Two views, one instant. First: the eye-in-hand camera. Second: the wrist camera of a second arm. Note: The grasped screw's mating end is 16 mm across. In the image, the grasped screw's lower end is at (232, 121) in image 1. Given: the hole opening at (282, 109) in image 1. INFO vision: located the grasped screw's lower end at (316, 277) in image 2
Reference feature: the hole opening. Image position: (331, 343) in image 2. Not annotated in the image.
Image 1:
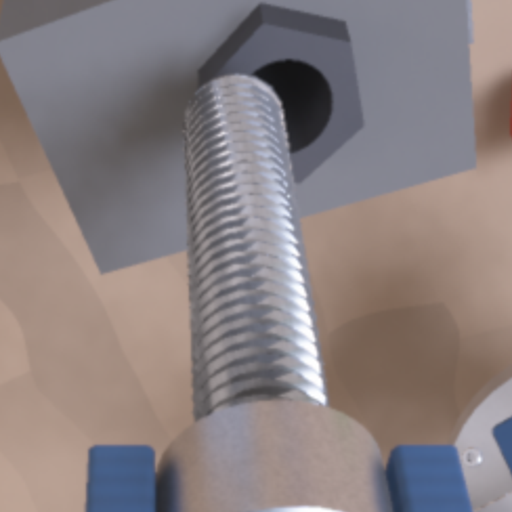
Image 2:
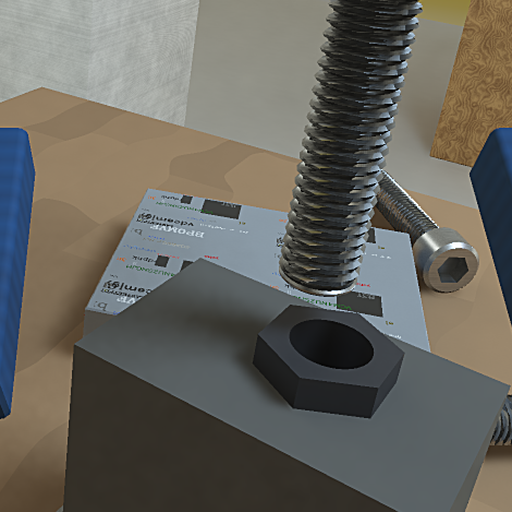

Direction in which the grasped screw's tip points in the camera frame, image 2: [-0.10, 0.89, 0.44]
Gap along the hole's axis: 9 mm
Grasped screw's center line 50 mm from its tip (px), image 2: (370, 28)
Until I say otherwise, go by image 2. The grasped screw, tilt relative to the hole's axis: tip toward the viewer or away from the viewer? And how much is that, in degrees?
0.0°
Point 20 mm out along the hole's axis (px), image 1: (293, 177)
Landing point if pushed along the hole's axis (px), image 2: (308, 316)
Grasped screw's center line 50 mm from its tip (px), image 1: (253, 333)
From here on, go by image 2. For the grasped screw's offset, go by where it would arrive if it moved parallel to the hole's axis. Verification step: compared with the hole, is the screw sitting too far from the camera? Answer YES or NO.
YES
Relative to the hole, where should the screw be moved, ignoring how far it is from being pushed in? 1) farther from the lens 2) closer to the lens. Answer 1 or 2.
2
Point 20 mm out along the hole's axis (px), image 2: (352, 253)
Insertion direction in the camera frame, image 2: [-0.10, 0.89, 0.44]
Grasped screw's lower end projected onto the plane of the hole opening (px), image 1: (229, 91)
